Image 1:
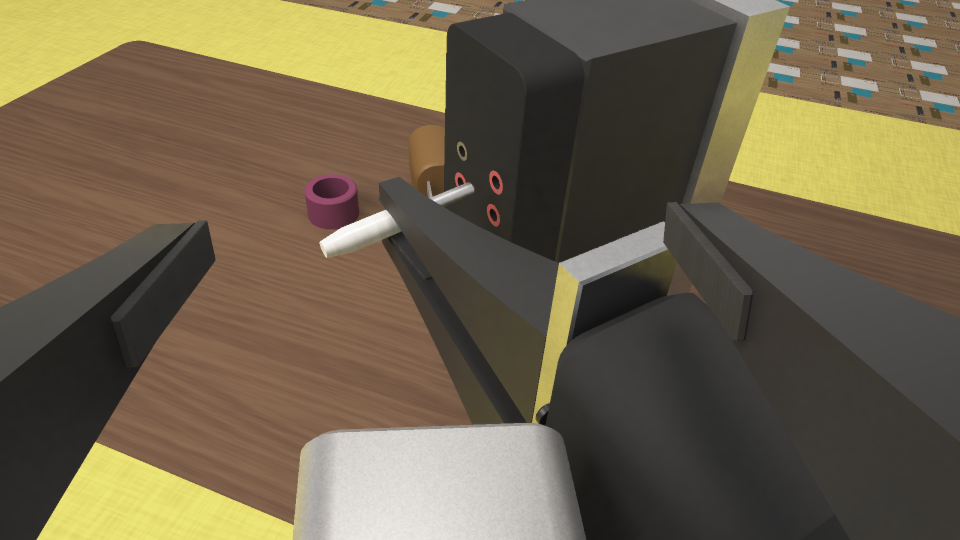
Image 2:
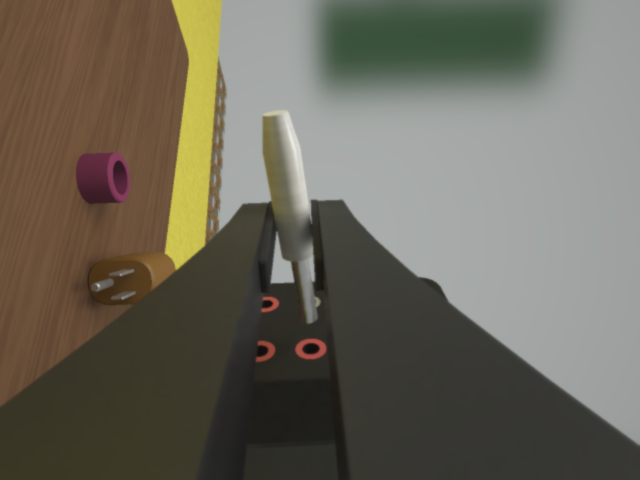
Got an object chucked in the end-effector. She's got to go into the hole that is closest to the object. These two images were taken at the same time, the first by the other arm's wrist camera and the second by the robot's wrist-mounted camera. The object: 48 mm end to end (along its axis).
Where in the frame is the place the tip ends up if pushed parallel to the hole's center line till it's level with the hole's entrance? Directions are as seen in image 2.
[310, 345]
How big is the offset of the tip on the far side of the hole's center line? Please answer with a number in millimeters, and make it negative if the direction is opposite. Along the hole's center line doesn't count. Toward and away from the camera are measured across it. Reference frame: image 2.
1.1
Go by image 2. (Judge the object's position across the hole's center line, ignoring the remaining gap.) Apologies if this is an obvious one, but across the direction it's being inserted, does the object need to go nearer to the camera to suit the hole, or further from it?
nearer
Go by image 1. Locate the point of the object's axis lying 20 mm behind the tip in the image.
[413, 212]
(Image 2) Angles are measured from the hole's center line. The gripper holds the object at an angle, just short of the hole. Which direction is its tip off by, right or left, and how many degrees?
Right, 6 degrees
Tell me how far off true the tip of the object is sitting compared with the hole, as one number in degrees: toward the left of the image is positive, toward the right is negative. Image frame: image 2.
-6°
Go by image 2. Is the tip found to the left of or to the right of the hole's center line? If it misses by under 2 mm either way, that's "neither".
neither
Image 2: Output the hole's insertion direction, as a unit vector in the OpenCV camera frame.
[0.03, 0.90, 0.44]
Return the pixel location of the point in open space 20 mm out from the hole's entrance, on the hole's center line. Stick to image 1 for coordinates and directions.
[438, 201]
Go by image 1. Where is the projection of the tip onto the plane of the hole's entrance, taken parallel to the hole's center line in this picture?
[494, 180]
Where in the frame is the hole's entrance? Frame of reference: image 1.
[496, 182]
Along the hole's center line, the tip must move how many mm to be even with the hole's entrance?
7.7 mm
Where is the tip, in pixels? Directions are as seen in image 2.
[309, 320]
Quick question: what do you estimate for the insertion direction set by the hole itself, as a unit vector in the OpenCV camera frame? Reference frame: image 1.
[0.85, -0.32, 0.42]
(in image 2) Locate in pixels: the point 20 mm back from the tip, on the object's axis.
[297, 245]
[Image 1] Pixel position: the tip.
[472, 187]
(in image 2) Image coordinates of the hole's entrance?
[310, 348]
